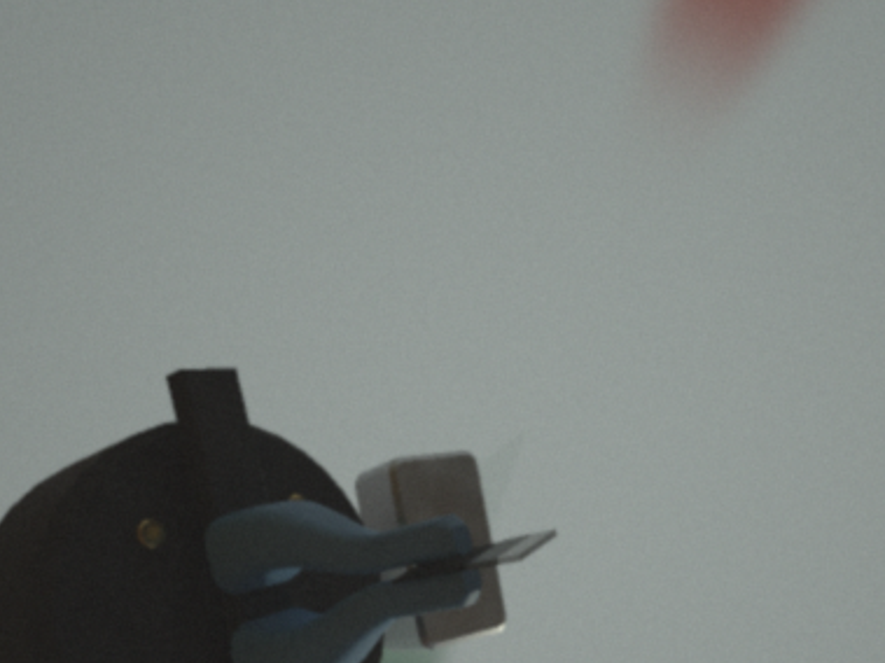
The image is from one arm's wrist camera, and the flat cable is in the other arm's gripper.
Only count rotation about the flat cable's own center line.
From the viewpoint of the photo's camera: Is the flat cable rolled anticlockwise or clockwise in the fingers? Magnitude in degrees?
Anticlockwise, 11°
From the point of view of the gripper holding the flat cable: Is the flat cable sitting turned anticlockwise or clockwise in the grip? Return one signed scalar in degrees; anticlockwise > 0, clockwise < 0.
-11
